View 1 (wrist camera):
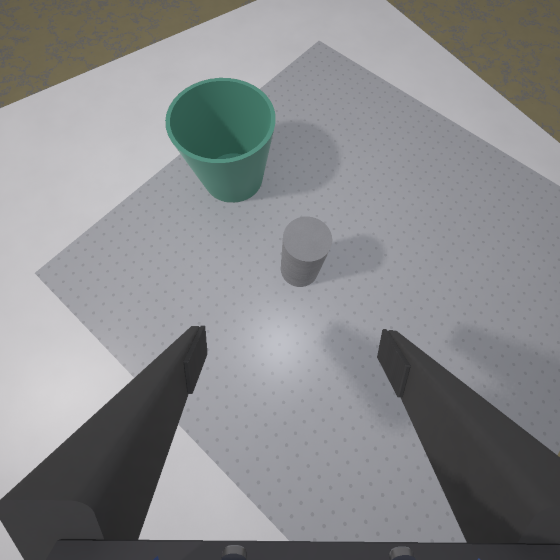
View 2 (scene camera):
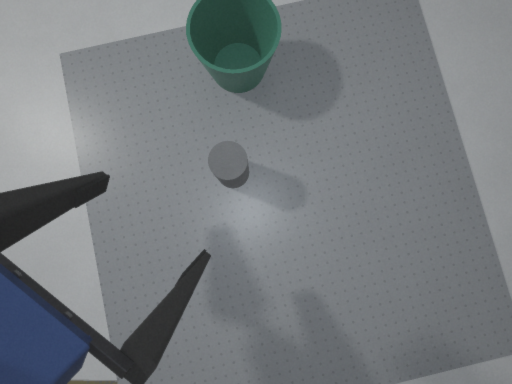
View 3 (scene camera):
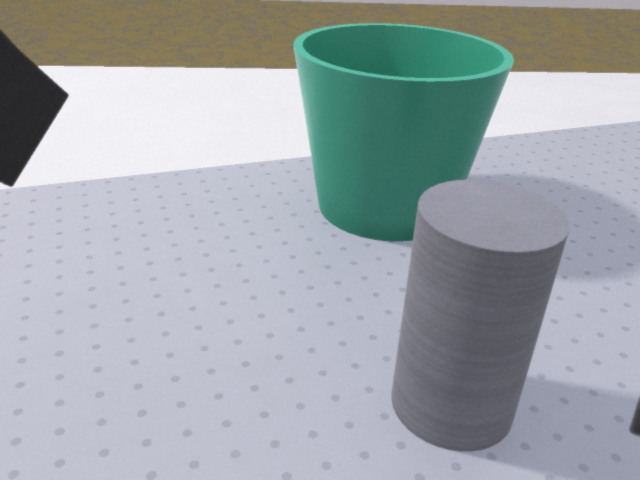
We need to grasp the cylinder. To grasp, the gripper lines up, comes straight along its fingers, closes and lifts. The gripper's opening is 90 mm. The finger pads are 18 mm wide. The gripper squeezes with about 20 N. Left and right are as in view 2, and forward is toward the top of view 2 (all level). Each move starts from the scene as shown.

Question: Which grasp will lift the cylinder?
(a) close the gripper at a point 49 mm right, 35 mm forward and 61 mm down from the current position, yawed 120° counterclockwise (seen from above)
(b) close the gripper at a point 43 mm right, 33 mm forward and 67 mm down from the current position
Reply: (a)

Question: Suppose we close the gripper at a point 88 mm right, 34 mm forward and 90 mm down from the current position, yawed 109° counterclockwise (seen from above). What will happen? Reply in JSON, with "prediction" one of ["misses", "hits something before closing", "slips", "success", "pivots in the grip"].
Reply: {"prediction": "hits something before closing"}

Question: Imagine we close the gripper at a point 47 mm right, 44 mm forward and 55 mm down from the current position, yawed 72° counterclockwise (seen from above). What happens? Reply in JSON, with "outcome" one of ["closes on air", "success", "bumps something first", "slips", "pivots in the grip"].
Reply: {"outcome": "success"}

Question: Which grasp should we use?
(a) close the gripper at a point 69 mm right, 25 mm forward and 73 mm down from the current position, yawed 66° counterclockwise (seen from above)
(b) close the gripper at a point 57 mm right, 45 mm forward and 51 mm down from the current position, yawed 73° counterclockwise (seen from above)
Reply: (b)

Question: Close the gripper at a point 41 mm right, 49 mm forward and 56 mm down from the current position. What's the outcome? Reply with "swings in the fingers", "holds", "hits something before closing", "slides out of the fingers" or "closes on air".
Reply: holds

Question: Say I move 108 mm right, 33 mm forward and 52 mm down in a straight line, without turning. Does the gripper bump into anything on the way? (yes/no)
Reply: yes

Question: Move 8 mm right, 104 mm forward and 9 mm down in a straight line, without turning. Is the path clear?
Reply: Yes.
